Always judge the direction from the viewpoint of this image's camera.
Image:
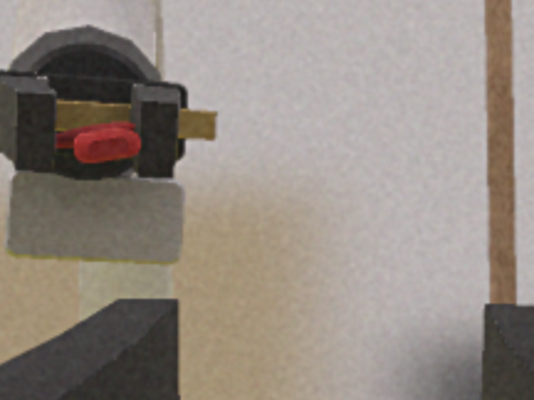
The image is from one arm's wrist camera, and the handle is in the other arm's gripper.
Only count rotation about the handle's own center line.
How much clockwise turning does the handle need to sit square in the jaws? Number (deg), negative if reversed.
+12.7

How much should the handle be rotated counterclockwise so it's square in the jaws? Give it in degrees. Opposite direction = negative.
-12.7
